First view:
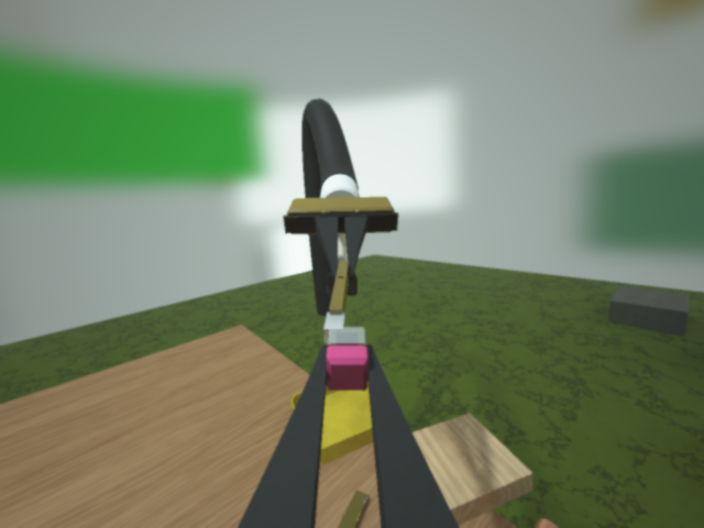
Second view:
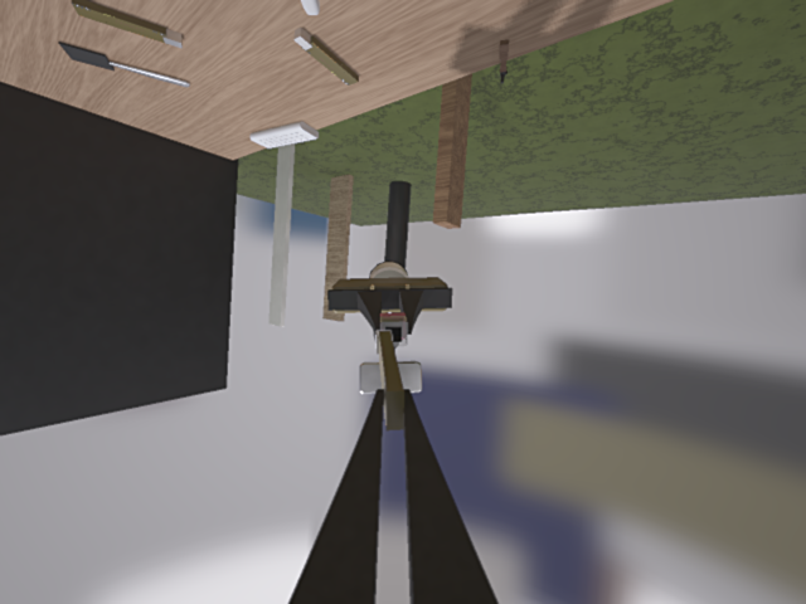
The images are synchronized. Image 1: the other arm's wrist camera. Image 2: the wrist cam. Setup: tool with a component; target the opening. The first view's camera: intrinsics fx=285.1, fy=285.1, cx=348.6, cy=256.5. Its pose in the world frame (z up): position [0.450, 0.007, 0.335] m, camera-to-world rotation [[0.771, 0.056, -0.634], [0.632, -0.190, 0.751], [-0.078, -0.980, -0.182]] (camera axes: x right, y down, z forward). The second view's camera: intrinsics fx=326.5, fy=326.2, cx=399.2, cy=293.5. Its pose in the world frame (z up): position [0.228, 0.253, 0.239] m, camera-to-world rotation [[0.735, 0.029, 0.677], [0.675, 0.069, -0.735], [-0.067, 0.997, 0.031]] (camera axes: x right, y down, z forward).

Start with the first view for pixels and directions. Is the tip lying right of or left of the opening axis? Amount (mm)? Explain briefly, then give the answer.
Tip at [333, 336], opening at [347, 341]
Gap along the axis ≈ 3.0 mm
Pushed straight in, it lands at [333, 340]
Its miss has a component of 13.6 px left
Scale that way ≈ 2.07 px/mm
Offset = 13.6 / 2.07 = 6.6 mm
=> 6.6 mm left

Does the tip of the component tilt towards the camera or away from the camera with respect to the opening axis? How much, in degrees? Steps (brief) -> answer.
Tip at [333, 336]
50 mm back along its center line: [341, 290]
If it were straight, that would be at [336, 291]
The difference has a component of 1.7 px towards the camera
At about 1.38 px/mm, that's 1.7 / 1.38 = 1.2 mm
Its back end leans asin(1.2 / 50) = 1° that way, so its tip points away from the camera
=> 1° away

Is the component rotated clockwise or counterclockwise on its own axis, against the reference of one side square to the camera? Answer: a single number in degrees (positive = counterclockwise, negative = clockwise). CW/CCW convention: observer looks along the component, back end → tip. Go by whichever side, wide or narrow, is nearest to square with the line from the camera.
-9

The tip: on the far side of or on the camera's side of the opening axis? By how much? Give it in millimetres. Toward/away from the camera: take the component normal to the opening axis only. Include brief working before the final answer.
The first view: tip at [333, 336], opening at [347, 341]
The second view: tip at [383, 337], opening at [393, 334]
Let g be the gap along the axis, d the offset away from the first view's camera, and s the offset to the right in the first view
s ≈ -6.6 mm
In the first view it looks 2.5 mm out along the axis: 0.58 g - 0.81 d - 0.03 s = 2.5
In the second view it looks 1.2 mm out along the axis: 0.3 g - 0.95 d + 0.05 s = 1.2
Solving: g = 3.1 mm, d = -0.6 mm
=> 0.6 mm to the camera's side

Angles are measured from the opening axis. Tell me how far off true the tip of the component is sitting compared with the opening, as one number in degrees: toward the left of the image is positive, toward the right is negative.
3°
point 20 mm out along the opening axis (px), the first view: [346, 319]
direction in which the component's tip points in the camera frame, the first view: [-0.05, 0.35, -0.94]
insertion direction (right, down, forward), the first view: [0.01, 0.33, -0.95]
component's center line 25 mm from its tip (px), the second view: [385, 352]
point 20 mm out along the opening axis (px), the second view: [394, 345]
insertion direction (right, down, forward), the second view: [-0.05, -0.18, 0.98]
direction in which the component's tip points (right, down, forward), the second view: [-0.10, -0.20, 0.97]
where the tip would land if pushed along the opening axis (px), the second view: [383, 335]

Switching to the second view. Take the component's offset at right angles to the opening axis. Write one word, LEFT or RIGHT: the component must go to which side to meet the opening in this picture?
RIGHT

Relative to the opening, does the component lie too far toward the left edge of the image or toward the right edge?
It lies too far toward the left edge.
